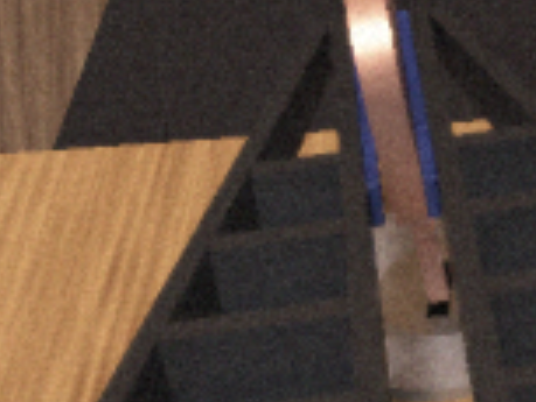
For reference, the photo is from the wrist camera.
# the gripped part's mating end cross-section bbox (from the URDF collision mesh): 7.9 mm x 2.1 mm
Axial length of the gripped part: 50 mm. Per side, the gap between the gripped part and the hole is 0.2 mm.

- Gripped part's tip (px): x=438, y=286
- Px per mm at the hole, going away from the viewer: 6.5
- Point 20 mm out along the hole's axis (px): x=416, y=147
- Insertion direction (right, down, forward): [0.10, 0.78, 0.62]
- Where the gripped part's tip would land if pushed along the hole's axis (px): x=438, y=289
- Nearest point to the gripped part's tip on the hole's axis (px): x=439, y=286
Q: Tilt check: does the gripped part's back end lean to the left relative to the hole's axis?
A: Yes
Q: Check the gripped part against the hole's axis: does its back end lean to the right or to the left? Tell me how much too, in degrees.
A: Left, 2°
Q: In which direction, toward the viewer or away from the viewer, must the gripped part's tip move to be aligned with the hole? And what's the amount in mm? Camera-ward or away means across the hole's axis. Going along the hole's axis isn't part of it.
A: Away, 0.1 mm
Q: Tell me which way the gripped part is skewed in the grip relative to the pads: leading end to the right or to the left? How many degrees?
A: Right, 4°
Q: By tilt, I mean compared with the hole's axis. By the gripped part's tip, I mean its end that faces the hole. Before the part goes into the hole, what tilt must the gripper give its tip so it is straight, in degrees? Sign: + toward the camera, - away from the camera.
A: +10°
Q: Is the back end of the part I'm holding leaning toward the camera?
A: Yes.
